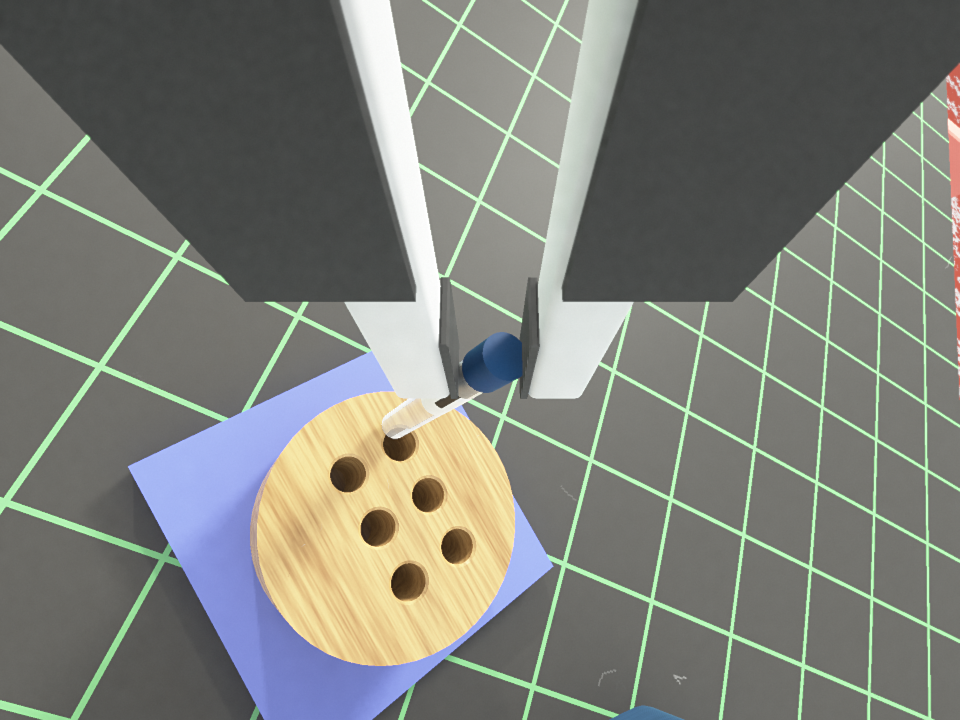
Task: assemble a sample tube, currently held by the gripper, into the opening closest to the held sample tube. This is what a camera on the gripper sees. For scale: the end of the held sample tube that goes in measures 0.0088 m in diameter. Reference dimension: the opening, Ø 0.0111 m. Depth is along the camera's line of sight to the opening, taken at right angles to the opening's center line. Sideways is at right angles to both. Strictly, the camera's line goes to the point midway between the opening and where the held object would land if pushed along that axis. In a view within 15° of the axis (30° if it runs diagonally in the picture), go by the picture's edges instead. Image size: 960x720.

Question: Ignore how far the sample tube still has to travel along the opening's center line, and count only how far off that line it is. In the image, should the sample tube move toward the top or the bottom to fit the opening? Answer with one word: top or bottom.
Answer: bottom
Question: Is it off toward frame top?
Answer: Yes
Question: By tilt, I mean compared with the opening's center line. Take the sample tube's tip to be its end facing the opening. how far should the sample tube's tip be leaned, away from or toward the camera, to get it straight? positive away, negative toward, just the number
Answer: +2°
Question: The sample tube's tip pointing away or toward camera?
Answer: toward
